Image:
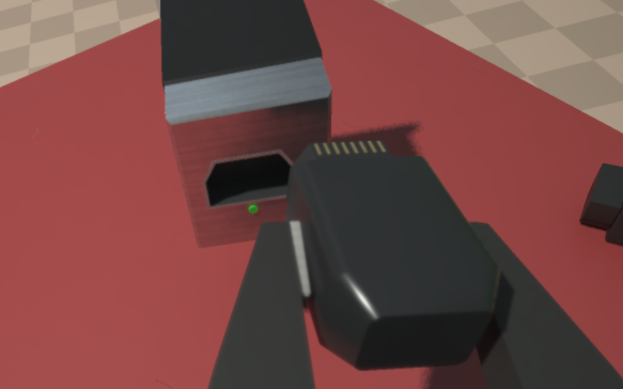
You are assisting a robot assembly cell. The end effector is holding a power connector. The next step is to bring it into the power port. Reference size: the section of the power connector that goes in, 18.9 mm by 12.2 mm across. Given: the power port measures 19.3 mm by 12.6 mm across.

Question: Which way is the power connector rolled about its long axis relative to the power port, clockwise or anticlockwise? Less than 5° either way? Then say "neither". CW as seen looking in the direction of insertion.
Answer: Clockwise

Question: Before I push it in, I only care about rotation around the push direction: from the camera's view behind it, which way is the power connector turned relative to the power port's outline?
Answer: Clockwise

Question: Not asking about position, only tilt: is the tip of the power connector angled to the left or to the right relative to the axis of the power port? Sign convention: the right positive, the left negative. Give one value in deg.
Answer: -3.9

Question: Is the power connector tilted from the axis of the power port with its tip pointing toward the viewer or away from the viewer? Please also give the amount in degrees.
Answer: Away, 5.6°

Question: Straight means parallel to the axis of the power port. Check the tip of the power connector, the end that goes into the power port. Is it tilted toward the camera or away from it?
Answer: Away from it

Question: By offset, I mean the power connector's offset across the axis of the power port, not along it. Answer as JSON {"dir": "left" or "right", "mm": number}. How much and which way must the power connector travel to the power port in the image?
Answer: {"dir": "left", "mm": 17.7}

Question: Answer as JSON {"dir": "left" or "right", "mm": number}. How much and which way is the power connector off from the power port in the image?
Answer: {"dir": "right", "mm": 17.7}

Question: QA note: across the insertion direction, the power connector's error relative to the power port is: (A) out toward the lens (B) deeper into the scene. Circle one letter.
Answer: A

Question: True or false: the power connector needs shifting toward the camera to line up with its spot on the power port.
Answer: False
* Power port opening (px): (249, 180)
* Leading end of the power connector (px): (339, 169)
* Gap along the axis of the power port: 12.7 mm
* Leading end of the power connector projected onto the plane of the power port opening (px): (326, 127)
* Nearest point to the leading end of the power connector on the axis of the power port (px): (256, 221)
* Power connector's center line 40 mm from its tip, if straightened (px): (399, 356)
